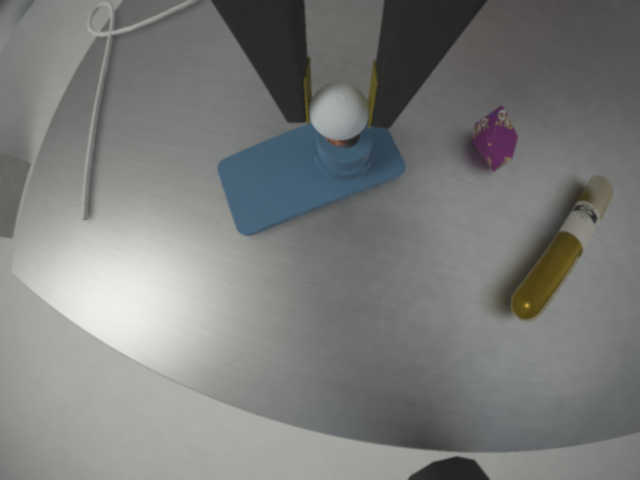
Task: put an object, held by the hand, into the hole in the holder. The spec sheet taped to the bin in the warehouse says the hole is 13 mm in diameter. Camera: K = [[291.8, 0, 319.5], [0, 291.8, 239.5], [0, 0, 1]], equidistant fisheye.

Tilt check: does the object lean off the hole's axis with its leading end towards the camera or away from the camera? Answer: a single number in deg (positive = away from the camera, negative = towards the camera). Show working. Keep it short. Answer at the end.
Leading end at (338, 134)
30 mm back along its center line: (339, 106)
If it were straight, that would be at (339, 99)
The difference has a component of 6.8 px towards the camera
At about 2.31 px/mm, that's 6.8 / 2.31 = 2.9 mm
Its rear end leans asin(2.9 / 30) = 6° that way, so its leading end points away from the camera
Answer: 6
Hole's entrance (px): (345, 135)
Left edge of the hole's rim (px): (331, 133)
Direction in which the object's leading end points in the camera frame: [0.04, -0.01, 1.00]
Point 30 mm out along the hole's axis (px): (349, 100)
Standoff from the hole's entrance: 0.7 mm
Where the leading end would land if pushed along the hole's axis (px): (338, 134)
